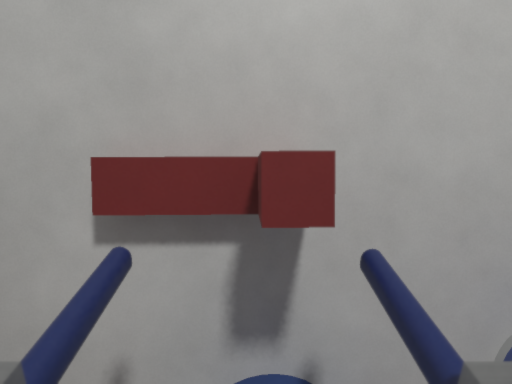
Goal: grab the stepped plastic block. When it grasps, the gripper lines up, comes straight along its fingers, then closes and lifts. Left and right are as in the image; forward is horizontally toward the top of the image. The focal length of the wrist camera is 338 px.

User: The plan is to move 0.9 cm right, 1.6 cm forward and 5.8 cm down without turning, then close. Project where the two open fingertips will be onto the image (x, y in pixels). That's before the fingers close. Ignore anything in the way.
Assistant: (186, 199) and (339, 201)

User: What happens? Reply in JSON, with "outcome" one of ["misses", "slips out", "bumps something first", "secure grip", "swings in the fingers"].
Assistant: {"outcome": "bumps something first"}

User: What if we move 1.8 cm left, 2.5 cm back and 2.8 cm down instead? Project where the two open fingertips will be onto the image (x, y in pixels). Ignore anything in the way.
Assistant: (114, 296) and (297, 297)
